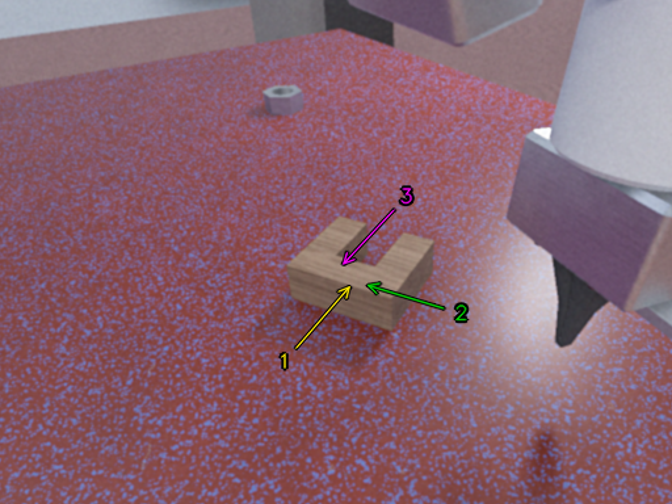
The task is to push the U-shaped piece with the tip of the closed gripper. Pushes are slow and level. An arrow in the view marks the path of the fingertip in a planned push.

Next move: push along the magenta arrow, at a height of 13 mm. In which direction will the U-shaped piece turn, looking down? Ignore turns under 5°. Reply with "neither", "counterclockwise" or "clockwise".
counterclockwise
